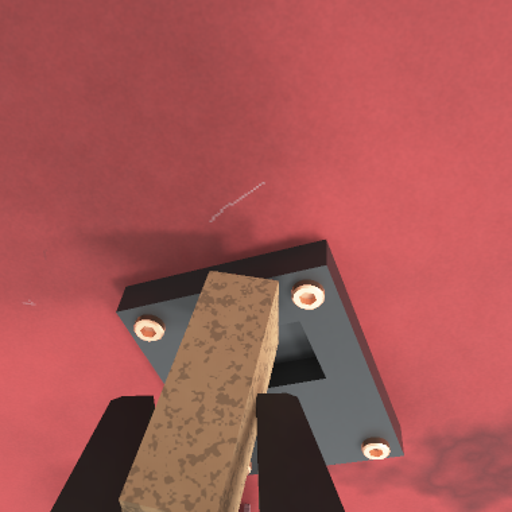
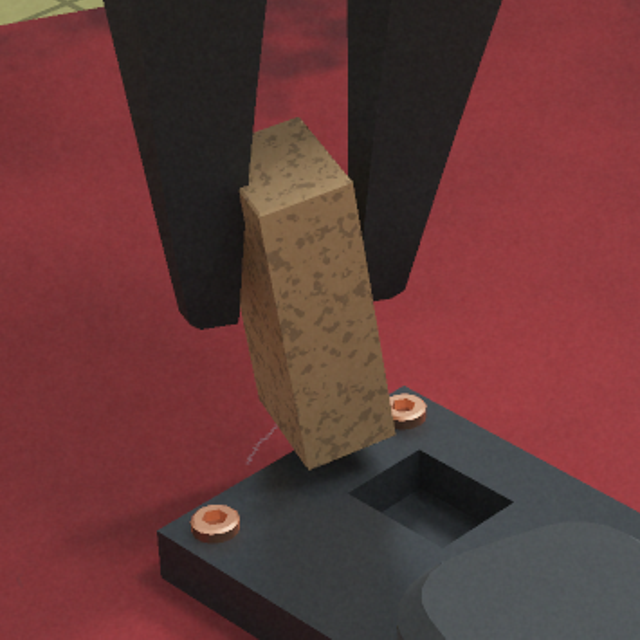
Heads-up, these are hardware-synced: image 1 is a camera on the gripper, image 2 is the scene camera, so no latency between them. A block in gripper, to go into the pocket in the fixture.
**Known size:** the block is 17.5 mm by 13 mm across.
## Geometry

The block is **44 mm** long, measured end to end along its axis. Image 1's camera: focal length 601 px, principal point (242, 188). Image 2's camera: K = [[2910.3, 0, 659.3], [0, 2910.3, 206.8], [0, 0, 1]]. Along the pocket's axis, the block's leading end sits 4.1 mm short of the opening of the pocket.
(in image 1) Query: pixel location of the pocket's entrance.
(282, 356)
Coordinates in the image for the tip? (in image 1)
(245, 306)
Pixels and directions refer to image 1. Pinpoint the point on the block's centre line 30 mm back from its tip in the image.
(201, 450)
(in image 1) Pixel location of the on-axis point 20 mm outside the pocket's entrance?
(277, 440)
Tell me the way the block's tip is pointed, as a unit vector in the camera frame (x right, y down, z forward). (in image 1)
[0.23, -0.59, 0.78]
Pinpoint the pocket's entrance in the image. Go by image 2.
(430, 497)
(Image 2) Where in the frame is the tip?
(327, 418)
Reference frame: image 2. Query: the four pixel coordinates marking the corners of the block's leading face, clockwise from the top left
(259, 401), (344, 367), (396, 436), (308, 472)
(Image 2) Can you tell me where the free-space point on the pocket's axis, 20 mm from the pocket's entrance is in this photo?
(426, 375)
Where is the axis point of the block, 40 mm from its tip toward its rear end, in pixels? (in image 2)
(283, 188)
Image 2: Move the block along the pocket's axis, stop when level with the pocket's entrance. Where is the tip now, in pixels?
(328, 443)
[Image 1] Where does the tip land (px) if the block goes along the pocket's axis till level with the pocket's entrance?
(247, 292)
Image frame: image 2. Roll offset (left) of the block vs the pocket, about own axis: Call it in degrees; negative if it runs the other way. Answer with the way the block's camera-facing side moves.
20
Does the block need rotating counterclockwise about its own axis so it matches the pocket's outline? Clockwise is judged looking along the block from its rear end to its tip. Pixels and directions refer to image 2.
yes
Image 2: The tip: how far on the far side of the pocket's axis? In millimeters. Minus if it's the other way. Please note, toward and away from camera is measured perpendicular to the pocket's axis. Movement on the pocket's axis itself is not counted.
14
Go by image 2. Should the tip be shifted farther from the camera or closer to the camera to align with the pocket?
closer
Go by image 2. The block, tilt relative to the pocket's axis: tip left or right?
right
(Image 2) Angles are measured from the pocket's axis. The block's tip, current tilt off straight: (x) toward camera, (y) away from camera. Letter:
y
